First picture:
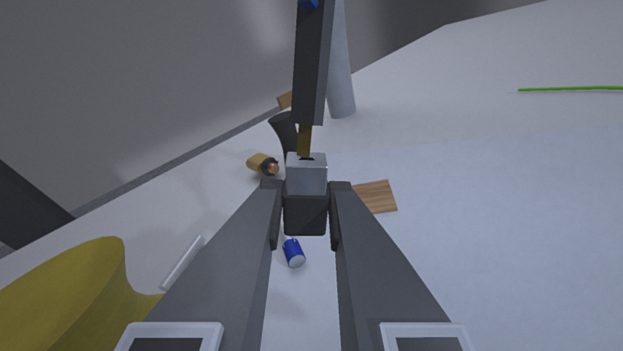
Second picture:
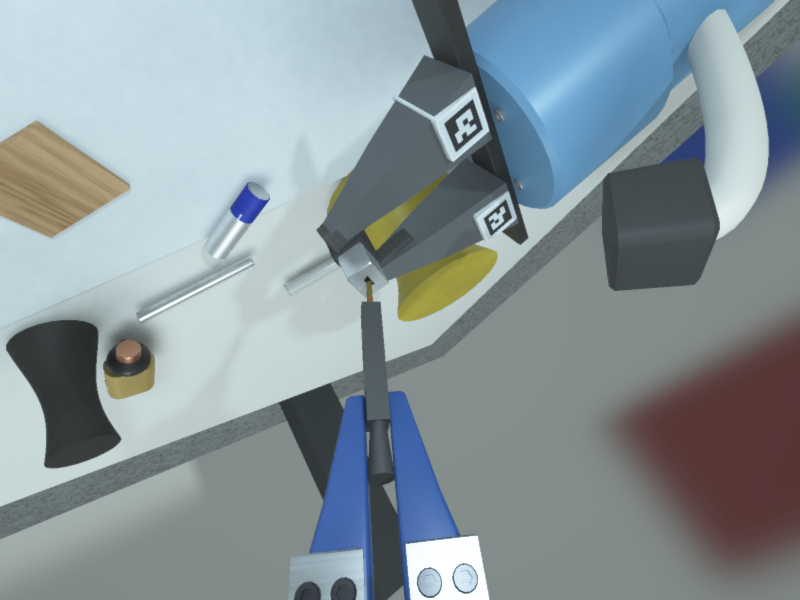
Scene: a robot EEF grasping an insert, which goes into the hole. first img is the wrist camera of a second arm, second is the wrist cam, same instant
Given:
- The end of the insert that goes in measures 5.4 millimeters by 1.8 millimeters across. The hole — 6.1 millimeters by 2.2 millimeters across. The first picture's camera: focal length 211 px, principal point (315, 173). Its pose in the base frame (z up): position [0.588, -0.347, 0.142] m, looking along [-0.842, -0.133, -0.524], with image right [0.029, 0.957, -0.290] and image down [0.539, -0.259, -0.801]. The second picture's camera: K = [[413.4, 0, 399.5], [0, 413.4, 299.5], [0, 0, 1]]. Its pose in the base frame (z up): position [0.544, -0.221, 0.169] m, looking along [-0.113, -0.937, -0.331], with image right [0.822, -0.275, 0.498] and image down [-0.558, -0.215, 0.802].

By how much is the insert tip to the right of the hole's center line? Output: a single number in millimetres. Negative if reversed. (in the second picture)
-0.6

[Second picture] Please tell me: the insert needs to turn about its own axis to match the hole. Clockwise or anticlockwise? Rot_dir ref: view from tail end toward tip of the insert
anticlockwise

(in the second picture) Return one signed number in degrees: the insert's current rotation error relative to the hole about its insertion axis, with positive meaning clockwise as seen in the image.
32.2

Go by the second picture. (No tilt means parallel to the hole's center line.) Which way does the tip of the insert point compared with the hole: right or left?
Right
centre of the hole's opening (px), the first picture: (306, 158)
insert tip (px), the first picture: (304, 156)
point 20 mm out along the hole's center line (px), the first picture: (308, 101)
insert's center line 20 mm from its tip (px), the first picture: (308, 97)
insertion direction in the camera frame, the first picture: [-0.05, 0.84, 0.54]
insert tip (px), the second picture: (368, 285)
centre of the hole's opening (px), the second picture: (368, 281)
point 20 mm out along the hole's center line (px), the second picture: (388, 320)
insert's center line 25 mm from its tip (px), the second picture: (372, 342)
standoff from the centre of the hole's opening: 0.5 mm
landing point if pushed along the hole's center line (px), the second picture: (368, 284)
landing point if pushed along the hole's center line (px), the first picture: (304, 157)

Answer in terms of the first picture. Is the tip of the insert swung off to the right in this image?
No.

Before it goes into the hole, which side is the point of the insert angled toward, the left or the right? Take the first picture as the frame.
It's angled toward the left.
